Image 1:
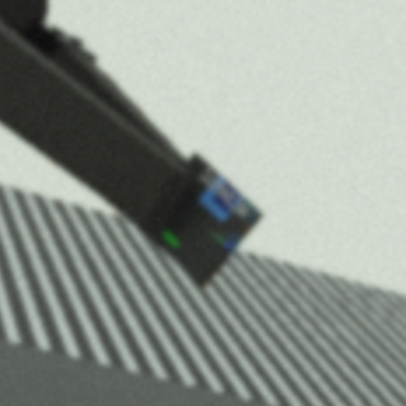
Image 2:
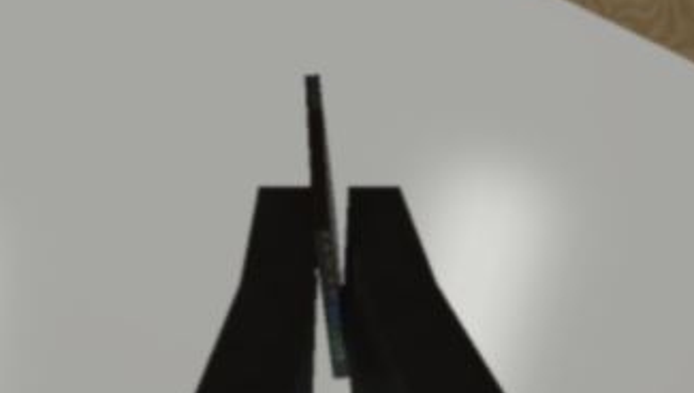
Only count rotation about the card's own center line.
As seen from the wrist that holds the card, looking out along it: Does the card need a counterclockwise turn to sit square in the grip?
no
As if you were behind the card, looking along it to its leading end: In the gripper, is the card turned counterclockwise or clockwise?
counterclockwise
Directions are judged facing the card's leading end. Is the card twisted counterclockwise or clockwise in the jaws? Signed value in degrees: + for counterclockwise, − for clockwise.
-8
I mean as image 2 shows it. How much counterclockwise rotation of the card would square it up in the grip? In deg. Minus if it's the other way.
-8
